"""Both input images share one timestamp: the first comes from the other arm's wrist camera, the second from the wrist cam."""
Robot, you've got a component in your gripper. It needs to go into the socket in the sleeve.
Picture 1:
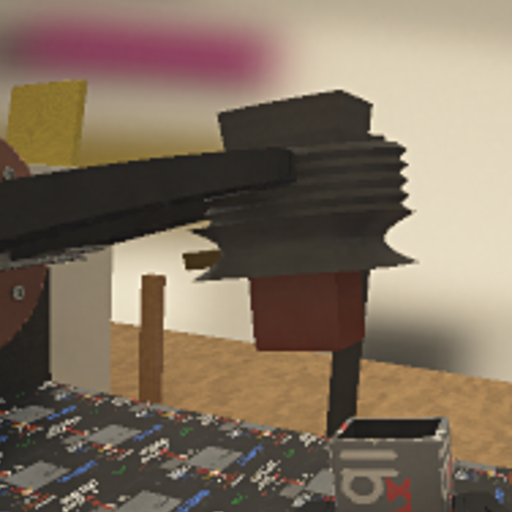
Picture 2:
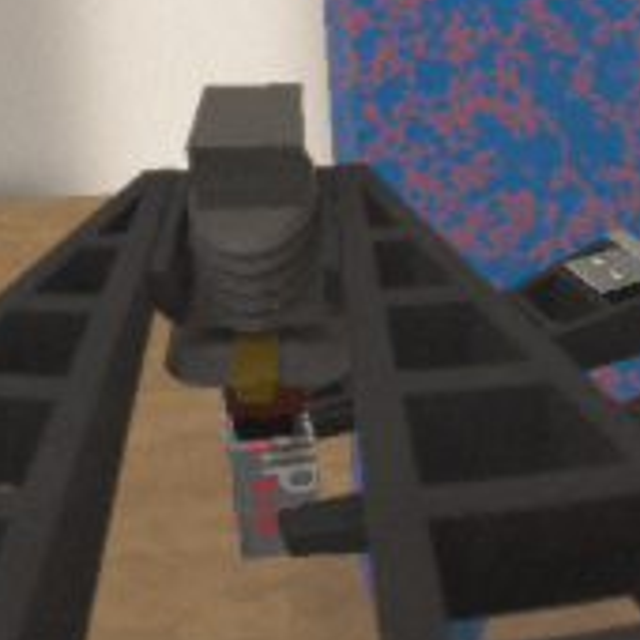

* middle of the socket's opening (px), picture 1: (390, 428)
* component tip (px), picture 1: (310, 345)
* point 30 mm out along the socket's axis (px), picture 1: (379, 271)
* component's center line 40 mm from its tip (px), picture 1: (296, 137)
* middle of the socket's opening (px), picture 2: (264, 408)
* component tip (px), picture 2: (267, 382)
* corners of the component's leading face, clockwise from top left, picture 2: (234, 353), (302, 351), (304, 414), (228, 416)
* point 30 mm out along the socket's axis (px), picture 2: (253, 267)
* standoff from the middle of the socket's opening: 16.6 mm
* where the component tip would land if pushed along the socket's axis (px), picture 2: (273, 459)
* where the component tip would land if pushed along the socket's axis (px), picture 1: (319, 428)

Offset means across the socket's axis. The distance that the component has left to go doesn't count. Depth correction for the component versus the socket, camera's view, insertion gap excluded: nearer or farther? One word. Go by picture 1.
nearer

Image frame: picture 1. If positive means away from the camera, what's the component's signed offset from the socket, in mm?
+4.3 mm

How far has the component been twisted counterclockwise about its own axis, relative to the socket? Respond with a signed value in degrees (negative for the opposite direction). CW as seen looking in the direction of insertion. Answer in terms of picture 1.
-8

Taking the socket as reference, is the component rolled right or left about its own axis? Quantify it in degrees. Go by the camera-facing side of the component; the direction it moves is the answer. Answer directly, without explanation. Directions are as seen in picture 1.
left, 8°

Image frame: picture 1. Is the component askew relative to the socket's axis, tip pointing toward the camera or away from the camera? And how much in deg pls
0°

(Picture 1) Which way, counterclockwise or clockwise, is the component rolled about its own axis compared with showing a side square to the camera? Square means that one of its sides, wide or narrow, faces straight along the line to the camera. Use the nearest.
clockwise
